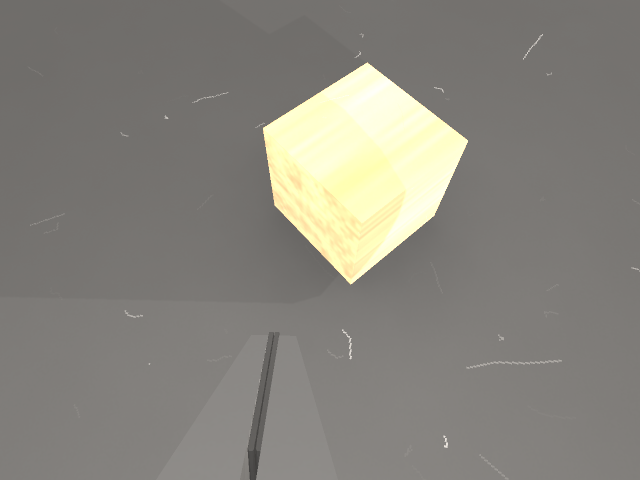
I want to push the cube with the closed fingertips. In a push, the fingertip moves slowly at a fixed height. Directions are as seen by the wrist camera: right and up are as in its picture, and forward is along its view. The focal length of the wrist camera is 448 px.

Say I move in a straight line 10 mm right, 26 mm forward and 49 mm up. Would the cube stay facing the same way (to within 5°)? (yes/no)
no
